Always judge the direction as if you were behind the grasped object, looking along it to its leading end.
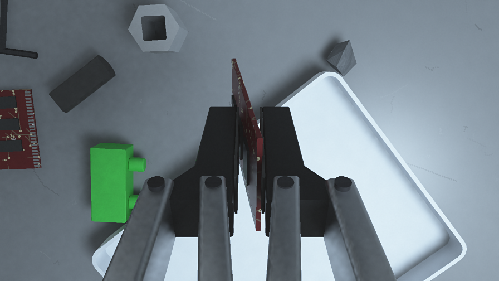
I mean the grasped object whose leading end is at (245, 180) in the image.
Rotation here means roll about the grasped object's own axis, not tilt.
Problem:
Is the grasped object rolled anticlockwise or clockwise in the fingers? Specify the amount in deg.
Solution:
10 deg anticlockwise
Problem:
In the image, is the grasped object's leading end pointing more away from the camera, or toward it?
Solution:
Away
